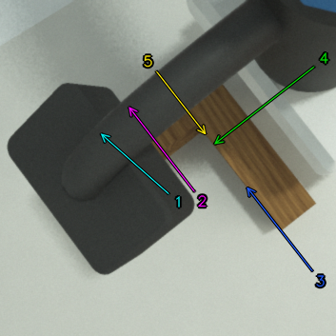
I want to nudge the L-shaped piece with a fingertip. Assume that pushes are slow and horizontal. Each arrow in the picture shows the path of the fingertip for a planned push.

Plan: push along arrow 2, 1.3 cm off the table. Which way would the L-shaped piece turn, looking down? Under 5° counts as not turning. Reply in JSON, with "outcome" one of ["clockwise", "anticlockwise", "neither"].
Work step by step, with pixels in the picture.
The push goes from [194, 191] to [129, 107].
In the picture, it goes mostly up.
The center of mass is at [214, 144].
The push's line passes left of the center of mass.
Pushing up, left of the center of mass, turns it clockwise.
Answer: {"outcome": "clockwise"}
